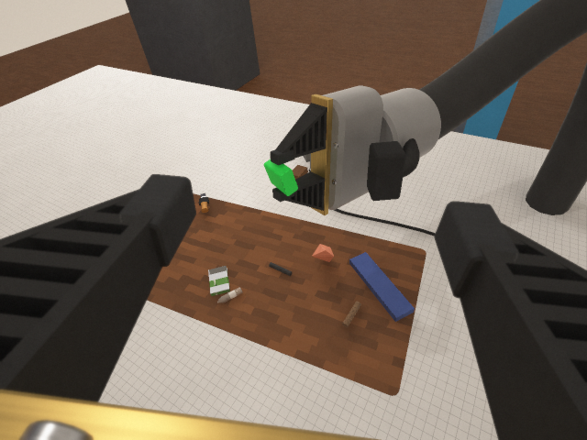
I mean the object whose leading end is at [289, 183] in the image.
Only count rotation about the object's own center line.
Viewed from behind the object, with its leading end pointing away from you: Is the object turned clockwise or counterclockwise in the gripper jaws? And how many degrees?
19° clockwise
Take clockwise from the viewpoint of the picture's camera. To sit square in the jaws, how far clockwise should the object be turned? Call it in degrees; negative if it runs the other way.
19
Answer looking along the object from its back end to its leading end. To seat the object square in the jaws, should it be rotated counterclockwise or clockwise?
Counterclockwise
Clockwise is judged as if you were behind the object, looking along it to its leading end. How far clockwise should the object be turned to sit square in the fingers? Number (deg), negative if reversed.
-19
